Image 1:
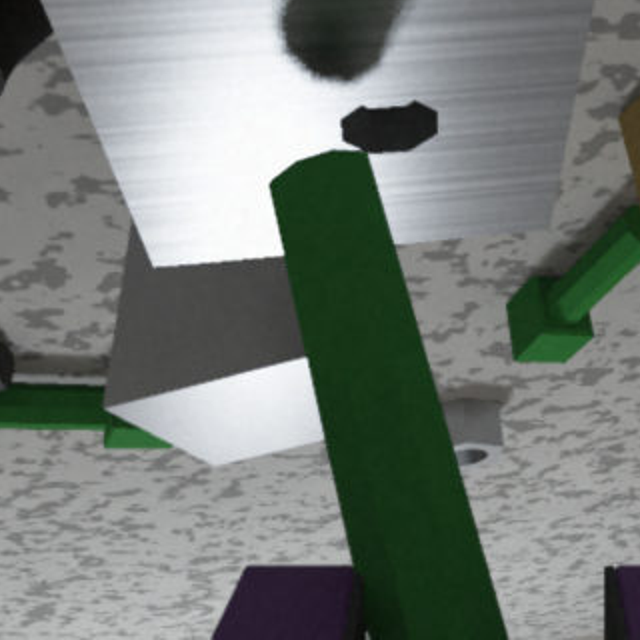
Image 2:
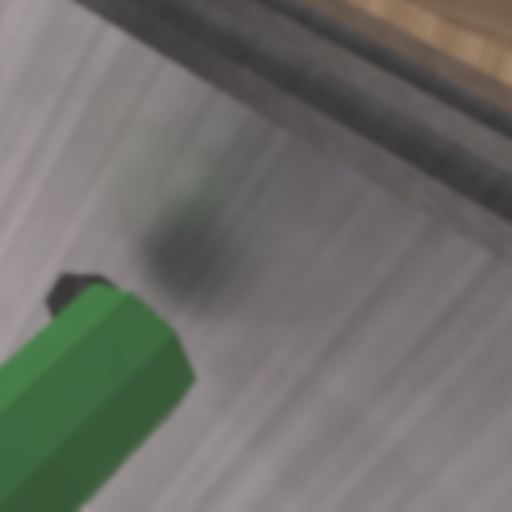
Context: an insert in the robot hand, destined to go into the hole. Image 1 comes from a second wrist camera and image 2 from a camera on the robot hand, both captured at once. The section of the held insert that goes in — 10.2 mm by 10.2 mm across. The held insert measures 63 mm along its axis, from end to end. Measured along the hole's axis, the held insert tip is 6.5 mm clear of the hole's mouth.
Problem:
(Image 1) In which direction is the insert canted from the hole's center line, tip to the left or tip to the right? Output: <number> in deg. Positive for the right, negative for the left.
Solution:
-13.3
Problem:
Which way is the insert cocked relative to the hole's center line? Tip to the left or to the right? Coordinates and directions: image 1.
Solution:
left
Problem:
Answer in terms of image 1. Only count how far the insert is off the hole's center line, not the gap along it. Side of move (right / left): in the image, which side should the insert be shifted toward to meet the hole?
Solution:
Right
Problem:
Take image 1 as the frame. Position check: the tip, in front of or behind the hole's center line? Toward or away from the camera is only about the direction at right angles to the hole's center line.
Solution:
in front
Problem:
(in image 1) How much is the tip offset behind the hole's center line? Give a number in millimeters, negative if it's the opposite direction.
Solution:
-2.7
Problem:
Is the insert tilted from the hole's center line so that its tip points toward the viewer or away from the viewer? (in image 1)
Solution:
toward
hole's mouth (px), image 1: (389, 126)
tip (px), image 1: (319, 170)
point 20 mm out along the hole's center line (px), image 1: (400, 308)
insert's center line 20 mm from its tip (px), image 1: (371, 375)
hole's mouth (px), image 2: (101, 325)
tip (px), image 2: (140, 338)
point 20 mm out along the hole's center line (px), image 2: (16, 455)
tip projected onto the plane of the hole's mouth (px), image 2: (163, 299)
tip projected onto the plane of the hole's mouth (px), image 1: (319, 116)
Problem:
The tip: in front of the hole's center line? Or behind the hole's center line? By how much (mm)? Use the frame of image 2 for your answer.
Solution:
7.3 mm in front
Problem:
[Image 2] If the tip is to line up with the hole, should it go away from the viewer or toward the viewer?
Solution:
away
